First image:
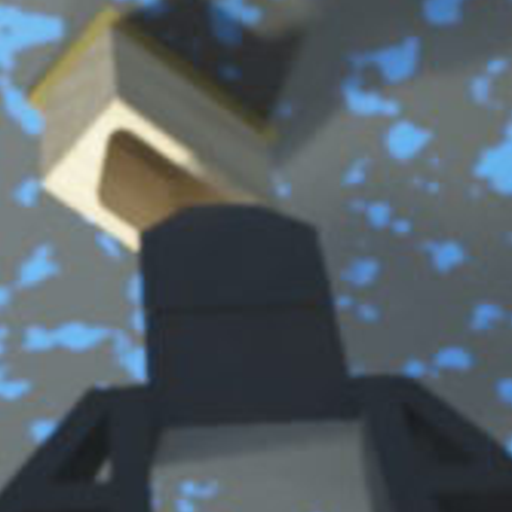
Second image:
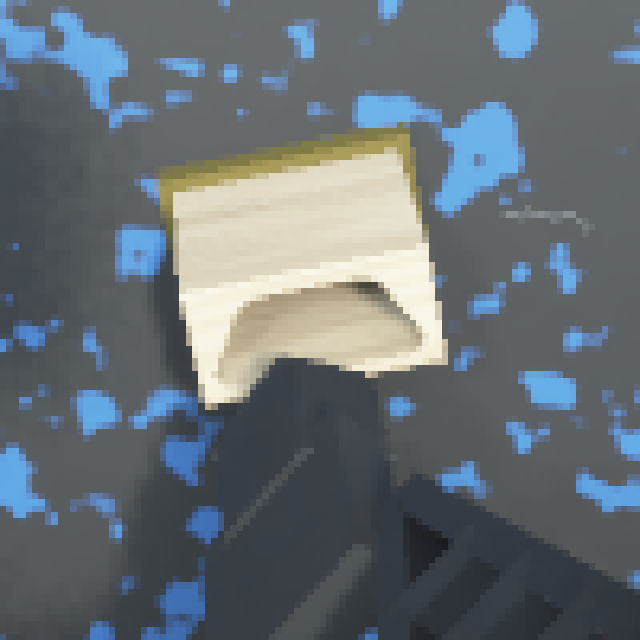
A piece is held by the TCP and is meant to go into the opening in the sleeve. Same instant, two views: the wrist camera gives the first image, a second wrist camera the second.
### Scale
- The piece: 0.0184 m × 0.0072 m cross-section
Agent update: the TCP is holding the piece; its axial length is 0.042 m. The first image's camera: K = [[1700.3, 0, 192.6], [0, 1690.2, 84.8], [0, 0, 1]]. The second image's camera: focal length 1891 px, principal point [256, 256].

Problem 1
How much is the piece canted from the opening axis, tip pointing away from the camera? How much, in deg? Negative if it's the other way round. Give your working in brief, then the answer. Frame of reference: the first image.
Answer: Tip at [221, 215]
30 mm back along its center line: [244, 374]
If it were straight, that would be at [253, 365]
The difference has a component of 7.6 px away from the camera
At about 9.31 px/mm, that's 7.6 / 9.31 = 0.8 mm
Its back end leans asin(0.8 / 30) = 2° that way, so its tip points towards the camera
Answer: -2
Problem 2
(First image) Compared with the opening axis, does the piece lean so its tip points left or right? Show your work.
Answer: Tip at [221, 215]
30 mm back along its center line: [244, 374]
If it were straight, that would be at [253, 365]
The difference has a component of 10.7 px left
At about 11.0 px/mm, that's 10.7 / 11.0 = 1.0 mm
Its back end leans asin(1.0 / 30) = 2° that way, so its tip points right
Answer: Right
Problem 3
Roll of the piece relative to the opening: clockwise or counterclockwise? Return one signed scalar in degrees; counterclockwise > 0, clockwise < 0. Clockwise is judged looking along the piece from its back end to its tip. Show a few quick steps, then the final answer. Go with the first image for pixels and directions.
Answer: Across its tip, its midline runs from [186, 216] to [256, 214]
Matched to the opening, that would run from [194, 196] to [247, 234]
So it's rolled about 41° counterclockwise
Answer: 41
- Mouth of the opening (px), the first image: [166, 204]
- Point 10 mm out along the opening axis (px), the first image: [173, 248]
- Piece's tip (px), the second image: [276, 381]
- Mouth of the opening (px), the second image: [314, 329]
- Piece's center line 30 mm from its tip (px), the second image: [299, 557]
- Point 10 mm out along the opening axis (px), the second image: [324, 383]
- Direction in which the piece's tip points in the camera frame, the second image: [-0.05, -0.42, 0.91]
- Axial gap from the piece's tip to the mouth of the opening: 2.4 mm
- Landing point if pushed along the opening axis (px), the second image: [274, 368]
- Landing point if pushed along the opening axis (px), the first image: [219, 205]
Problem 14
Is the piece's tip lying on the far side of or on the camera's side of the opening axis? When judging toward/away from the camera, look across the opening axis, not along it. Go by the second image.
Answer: Far side
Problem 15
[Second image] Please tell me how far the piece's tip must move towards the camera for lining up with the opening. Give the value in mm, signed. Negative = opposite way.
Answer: 3.6
